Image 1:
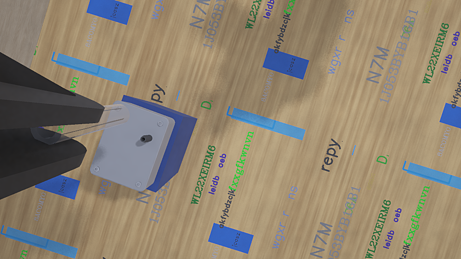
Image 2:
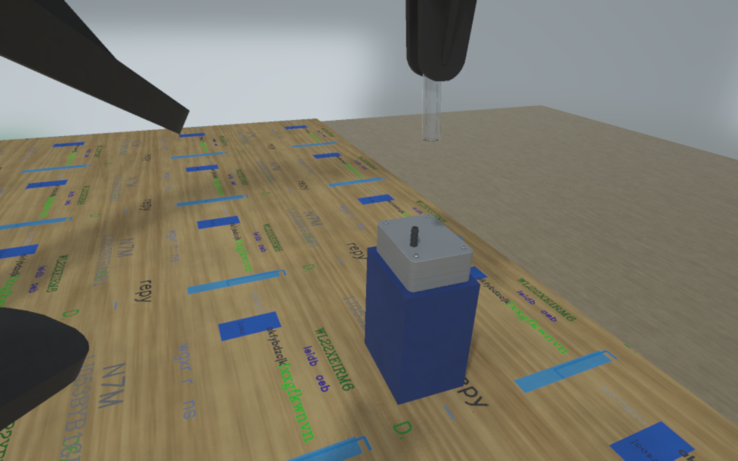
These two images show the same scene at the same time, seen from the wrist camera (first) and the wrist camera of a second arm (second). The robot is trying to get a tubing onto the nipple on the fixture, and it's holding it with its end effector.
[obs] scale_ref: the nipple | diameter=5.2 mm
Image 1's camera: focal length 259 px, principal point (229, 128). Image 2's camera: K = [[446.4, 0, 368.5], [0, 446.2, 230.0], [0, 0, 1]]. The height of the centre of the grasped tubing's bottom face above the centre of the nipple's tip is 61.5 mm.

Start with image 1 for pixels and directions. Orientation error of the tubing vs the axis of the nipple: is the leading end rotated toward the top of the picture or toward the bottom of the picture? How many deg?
up, 7°
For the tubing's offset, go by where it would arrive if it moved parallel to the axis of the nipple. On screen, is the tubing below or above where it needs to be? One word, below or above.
above
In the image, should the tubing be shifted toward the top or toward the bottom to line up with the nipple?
Toward the bottom
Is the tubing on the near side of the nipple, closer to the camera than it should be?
Yes
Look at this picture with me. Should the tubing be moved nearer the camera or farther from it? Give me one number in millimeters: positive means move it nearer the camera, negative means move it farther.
-11.2 mm
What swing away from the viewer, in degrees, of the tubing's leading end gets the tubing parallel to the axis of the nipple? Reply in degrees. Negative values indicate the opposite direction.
2
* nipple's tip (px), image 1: (143, 139)
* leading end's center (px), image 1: (119, 114)
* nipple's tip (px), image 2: (415, 227)
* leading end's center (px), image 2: (430, 139)
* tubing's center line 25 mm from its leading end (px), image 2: (431, 90)
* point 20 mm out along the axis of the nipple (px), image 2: (417, 198)
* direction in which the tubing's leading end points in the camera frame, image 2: [0.03, 0.94, 0.34]
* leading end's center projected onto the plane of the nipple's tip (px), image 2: (421, 241)
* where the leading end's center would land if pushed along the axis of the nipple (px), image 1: (157, 117)
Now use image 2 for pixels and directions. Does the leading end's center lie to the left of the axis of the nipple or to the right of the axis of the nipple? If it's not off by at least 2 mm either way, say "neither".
right
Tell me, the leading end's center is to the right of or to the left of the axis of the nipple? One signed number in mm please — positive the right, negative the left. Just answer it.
4.7
